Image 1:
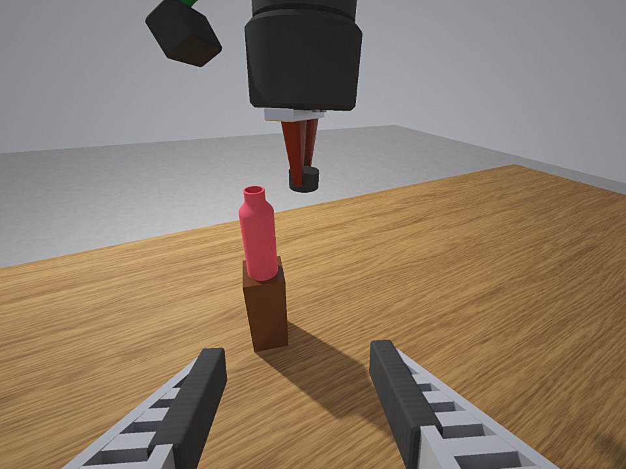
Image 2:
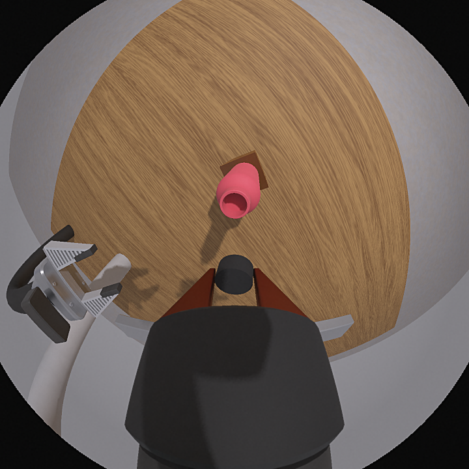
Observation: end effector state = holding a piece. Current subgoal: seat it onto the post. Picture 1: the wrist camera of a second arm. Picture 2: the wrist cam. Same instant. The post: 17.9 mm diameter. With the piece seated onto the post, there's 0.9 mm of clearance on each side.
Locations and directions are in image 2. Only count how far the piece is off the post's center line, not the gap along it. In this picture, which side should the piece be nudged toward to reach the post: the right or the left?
It should be nudged toward the left.
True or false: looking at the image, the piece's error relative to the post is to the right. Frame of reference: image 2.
True
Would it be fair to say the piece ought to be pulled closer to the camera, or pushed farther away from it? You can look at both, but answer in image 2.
pulled
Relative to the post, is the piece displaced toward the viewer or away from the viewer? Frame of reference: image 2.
Away from the viewer
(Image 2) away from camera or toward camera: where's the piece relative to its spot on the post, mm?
away from camera, 41.4 mm
